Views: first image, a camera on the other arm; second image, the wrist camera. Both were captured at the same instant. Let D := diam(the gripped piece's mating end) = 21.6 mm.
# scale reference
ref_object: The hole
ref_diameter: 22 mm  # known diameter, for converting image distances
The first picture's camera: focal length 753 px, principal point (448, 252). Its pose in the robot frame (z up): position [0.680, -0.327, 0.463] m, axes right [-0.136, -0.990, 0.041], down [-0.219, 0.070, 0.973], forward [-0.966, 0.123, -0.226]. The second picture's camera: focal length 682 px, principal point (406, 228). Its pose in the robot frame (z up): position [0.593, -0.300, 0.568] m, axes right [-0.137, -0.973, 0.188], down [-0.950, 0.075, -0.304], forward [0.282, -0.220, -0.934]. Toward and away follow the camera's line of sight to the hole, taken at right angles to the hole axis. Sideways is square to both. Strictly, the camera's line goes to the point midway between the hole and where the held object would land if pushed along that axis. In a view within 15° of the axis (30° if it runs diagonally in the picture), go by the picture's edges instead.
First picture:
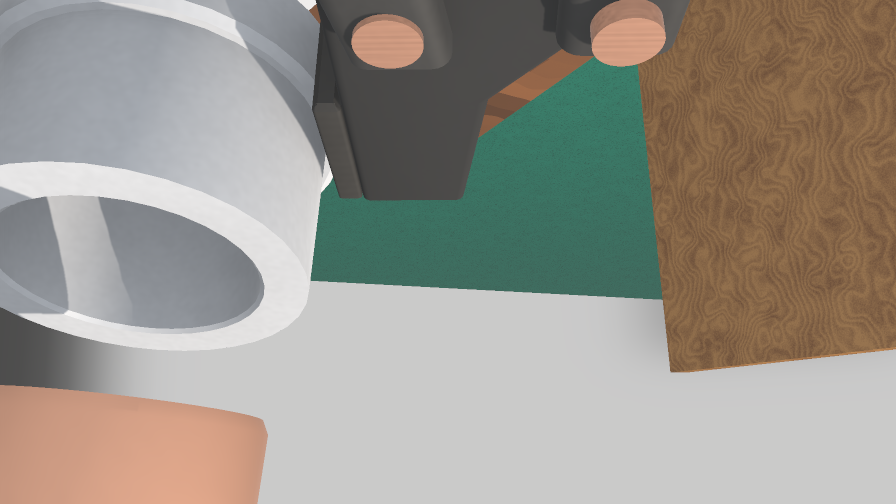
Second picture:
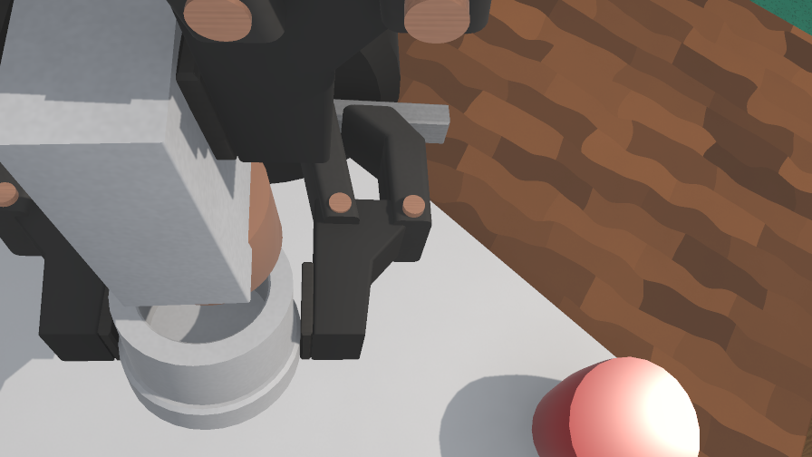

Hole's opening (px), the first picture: (128, 275)
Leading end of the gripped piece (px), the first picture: (127, 406)
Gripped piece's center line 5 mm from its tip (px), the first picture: (112, 474)
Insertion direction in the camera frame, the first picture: [0.01, -0.84, 0.54]
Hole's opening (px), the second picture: (203, 284)
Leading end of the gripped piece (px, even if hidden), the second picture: (214, 241)
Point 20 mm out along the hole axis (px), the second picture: (189, 212)
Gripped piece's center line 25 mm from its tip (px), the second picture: (175, 169)
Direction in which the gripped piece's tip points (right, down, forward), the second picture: [-0.06, 0.38, 0.92]
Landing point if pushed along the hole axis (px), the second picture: (220, 282)
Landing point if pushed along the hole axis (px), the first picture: (160, 272)

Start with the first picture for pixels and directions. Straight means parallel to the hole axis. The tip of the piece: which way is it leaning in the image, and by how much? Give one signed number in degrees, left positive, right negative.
2°

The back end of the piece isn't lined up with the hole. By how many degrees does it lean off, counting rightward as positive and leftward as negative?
+2°

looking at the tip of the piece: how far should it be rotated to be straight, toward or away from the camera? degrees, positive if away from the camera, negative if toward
+15°

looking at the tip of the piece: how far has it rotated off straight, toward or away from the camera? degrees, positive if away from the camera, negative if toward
-15°
